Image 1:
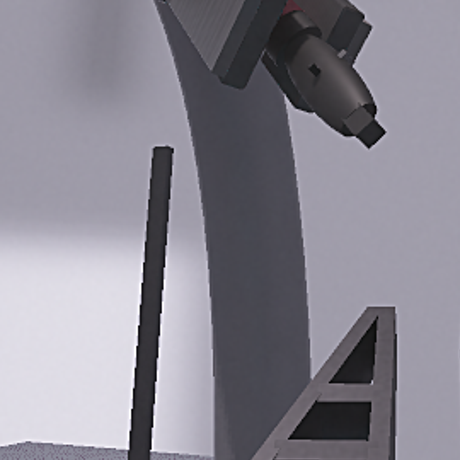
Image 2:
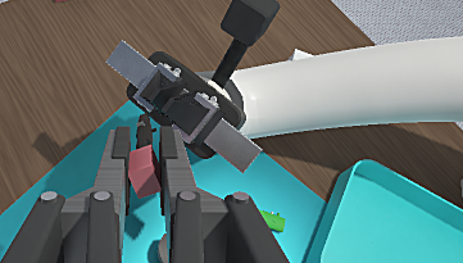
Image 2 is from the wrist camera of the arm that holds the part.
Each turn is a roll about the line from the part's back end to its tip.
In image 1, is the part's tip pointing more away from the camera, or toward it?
toward

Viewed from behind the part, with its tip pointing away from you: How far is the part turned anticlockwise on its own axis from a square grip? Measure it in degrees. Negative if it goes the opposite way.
21

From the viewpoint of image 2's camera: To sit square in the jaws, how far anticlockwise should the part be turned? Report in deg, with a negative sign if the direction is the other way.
-21

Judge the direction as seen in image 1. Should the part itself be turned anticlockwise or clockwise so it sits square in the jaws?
anticlockwise
